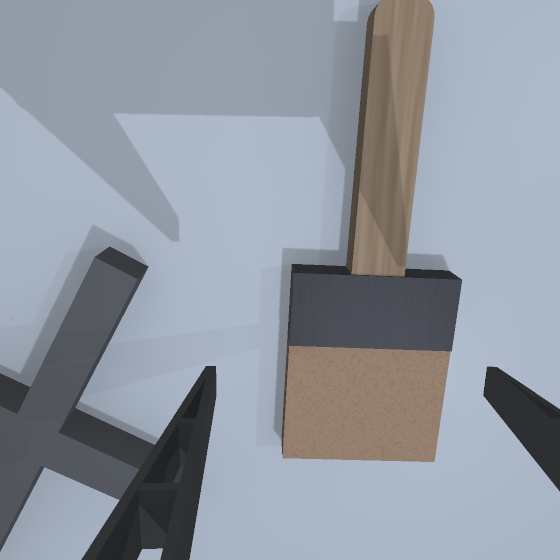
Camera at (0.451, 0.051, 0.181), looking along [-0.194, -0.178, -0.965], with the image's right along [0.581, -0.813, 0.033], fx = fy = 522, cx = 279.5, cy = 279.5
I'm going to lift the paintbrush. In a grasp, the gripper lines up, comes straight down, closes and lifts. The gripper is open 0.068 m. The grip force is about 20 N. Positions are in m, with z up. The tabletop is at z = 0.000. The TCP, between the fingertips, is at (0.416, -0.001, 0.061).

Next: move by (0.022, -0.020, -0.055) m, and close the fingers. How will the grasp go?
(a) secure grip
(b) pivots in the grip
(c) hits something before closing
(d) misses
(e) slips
c

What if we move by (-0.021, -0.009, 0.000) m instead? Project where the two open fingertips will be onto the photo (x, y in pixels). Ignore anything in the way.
(201, 458) and (459, 457)
